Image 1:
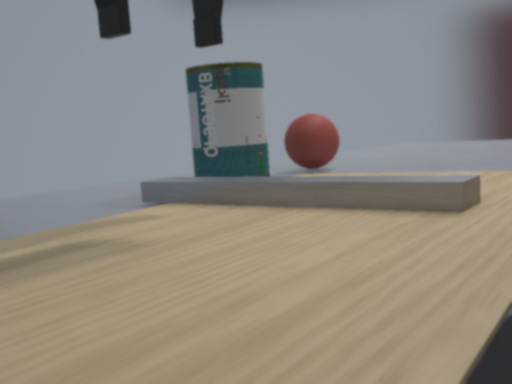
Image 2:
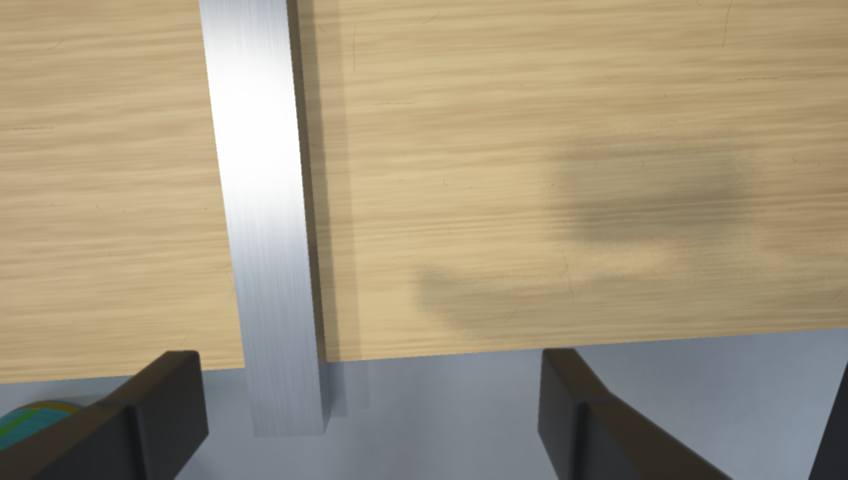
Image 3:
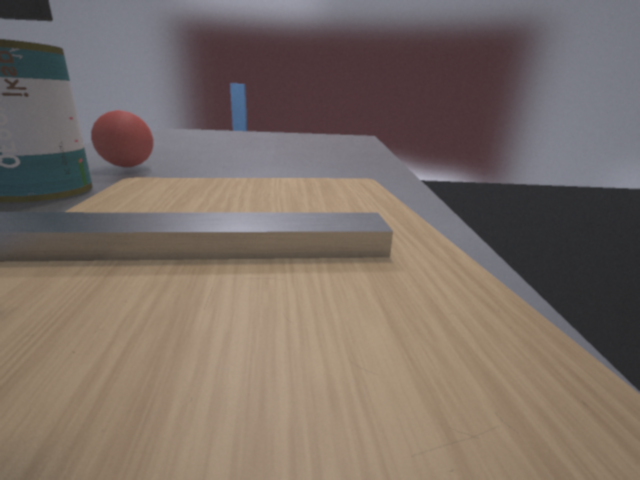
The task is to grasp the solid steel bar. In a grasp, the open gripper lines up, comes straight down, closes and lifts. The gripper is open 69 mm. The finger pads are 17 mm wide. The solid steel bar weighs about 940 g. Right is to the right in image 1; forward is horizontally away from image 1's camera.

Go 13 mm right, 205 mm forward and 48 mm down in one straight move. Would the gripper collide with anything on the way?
Yes
